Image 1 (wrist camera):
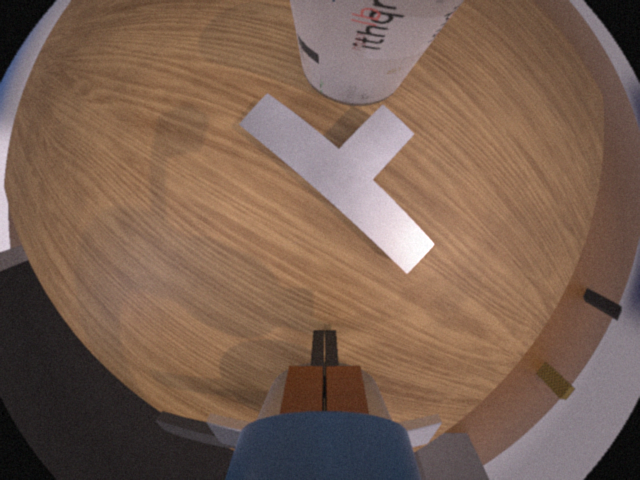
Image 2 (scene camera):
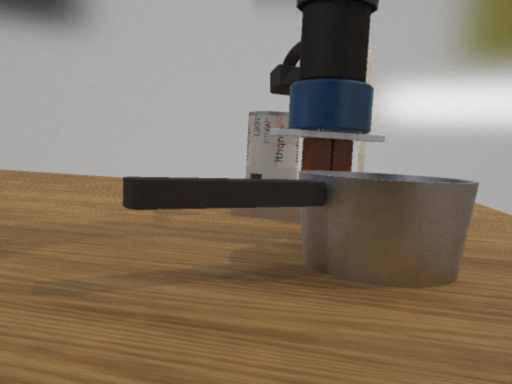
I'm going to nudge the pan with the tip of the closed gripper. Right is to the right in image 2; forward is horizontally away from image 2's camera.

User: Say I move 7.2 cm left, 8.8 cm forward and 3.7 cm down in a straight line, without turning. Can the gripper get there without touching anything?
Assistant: No
